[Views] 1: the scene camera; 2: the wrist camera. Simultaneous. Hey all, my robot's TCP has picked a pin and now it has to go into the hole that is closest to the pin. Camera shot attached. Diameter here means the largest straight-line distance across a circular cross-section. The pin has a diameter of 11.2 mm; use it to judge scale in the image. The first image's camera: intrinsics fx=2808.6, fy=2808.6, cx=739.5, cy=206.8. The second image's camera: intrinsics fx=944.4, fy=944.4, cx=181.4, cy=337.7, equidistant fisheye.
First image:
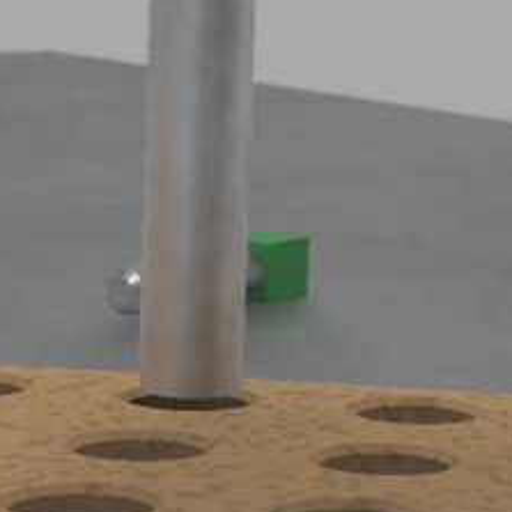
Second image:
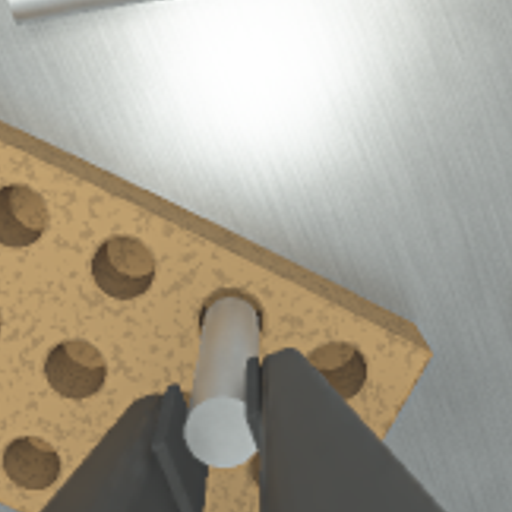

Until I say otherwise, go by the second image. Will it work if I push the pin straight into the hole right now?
Yes. It's lined up and straight, so guide it straight in.
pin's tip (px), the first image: [190, 387]
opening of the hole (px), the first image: [189, 397]
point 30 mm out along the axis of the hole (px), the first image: [198, 124]
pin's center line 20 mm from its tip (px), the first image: [196, 206]
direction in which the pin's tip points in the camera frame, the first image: [-0.06, 0.99, 0.13]
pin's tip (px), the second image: [231, 323]
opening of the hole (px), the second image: [230, 322]
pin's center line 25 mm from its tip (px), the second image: [228, 361]
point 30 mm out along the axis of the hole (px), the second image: [227, 367]
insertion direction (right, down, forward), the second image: [0.07, -0.28, 0.96]
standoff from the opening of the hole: 1 mm
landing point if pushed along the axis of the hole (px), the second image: [231, 322]
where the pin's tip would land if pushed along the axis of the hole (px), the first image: [189, 397]
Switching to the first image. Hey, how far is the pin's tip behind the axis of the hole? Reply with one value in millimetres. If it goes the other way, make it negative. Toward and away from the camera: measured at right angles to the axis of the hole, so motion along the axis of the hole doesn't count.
0
